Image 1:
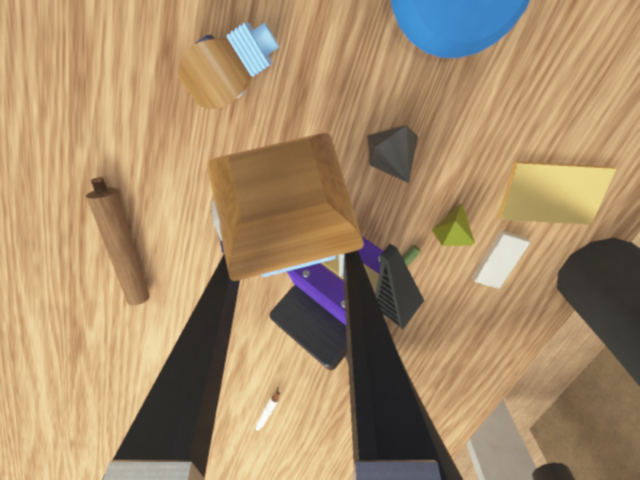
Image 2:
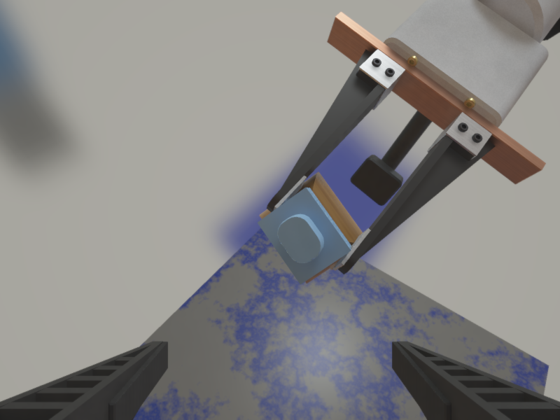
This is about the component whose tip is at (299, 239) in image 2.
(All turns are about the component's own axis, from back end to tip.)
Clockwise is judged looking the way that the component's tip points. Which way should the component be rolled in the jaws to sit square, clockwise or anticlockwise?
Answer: clockwise
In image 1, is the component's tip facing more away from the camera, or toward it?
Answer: away
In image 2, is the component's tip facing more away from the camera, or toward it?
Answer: toward
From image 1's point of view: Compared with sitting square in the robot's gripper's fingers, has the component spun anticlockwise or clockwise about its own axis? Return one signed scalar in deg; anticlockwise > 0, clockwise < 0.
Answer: 15
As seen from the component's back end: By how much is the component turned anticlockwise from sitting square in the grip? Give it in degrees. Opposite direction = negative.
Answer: 15
